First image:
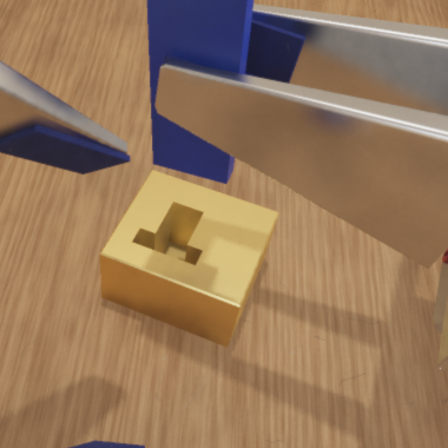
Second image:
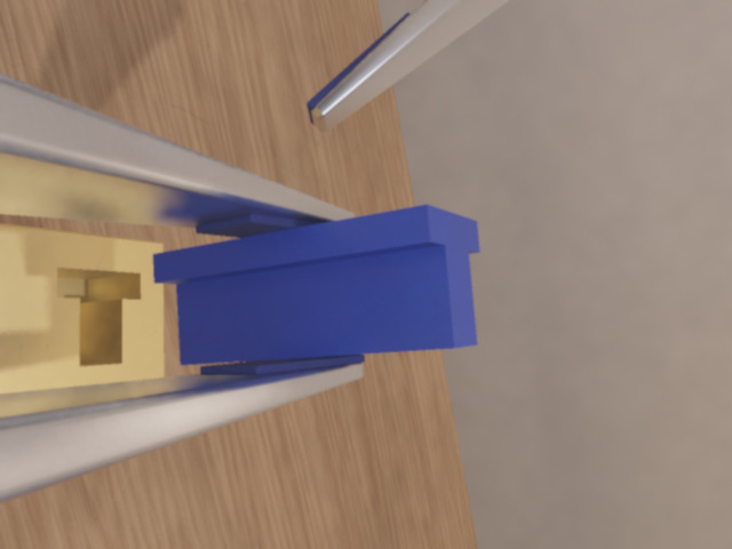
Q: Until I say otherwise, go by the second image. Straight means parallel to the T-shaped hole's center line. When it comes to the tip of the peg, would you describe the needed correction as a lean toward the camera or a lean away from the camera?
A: Away
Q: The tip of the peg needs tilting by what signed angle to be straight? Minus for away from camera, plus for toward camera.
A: -4°
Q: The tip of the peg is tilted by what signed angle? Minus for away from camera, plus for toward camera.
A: +4°
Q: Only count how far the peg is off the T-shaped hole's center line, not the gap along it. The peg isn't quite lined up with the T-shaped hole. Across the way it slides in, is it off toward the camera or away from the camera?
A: toward
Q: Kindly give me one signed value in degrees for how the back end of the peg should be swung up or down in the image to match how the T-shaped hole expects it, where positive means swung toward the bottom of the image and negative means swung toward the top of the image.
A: +2°
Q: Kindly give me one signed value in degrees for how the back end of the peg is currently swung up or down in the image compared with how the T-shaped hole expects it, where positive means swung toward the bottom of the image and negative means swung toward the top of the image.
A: -2°
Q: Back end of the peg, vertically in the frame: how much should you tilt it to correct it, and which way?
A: 2°, down
